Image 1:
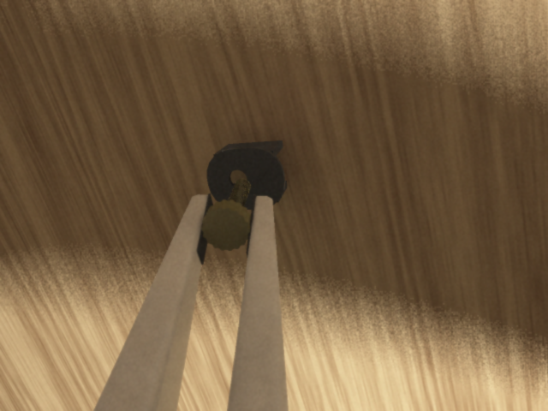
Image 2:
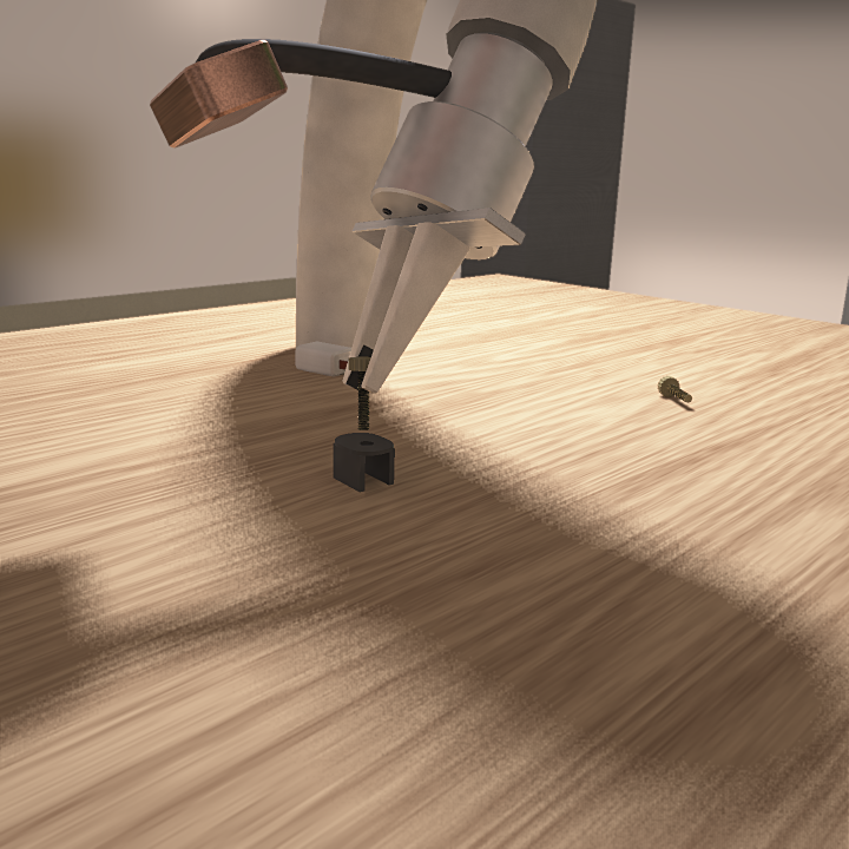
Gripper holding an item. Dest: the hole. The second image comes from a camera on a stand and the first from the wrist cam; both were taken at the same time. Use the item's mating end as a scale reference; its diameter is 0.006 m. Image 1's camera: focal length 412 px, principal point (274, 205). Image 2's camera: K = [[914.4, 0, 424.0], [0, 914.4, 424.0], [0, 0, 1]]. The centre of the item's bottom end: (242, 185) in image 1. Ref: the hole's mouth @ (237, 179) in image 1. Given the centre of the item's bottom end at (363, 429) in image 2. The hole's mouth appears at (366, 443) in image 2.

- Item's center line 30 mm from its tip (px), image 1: (228, 221)
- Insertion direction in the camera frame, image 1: [0.21, -0.36, 0.91]
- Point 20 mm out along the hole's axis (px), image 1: (220, 196)
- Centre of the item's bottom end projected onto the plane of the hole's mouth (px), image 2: (363, 441)
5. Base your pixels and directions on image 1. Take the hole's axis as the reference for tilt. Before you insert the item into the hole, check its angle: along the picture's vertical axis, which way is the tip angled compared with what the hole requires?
Up
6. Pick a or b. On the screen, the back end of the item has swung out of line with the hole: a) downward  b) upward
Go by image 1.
a
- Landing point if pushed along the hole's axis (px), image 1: (247, 180)
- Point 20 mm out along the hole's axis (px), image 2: (367, 404)
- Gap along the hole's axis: 6.0 mm
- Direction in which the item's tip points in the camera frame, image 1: [0.08, -0.41, 0.91]
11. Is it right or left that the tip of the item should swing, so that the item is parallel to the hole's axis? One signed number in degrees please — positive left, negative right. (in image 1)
-8
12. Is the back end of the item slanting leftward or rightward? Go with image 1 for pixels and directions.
It slants rightward.
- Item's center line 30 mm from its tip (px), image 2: (363, 368)
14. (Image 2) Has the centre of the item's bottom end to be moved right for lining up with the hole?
Yes
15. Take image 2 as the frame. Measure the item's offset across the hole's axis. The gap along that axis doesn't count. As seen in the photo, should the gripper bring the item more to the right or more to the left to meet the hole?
It should bring it more to the right.
